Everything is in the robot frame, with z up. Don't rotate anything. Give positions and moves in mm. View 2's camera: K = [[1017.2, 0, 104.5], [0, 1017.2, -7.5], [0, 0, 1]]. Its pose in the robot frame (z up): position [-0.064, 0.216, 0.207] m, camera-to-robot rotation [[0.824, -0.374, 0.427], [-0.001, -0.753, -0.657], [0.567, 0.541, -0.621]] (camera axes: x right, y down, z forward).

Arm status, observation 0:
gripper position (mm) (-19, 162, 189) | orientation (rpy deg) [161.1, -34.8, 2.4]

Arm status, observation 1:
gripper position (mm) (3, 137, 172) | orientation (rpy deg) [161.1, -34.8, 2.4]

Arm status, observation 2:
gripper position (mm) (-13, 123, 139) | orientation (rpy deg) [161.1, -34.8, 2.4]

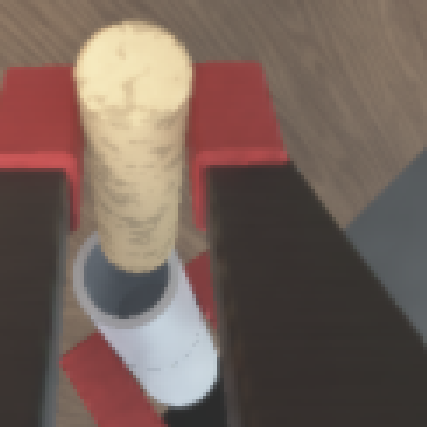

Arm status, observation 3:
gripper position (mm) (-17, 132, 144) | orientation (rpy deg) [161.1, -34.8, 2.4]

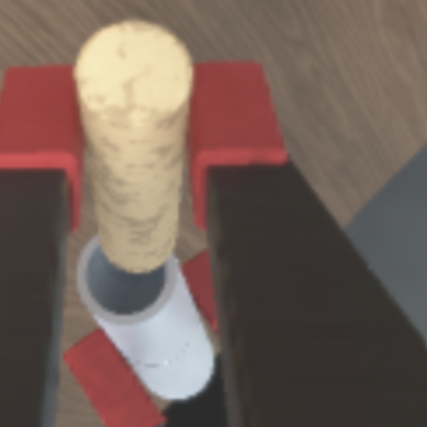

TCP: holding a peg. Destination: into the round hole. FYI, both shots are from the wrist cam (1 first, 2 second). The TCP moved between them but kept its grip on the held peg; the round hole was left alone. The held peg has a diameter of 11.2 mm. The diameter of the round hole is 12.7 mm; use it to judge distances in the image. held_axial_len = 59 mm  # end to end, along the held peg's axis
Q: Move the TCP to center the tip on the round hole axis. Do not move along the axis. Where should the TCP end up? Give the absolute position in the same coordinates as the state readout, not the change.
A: (-21, 131, 144)
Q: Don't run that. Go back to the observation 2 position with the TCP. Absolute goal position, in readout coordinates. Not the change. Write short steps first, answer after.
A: Now at (-17, 132, 144)
Move by (4, -9, -5)
x: -17 + 4 = -13
y: 132 - 9 = 123
z: 144 - 5 = 139
Final answer: (-13, 123, 139)
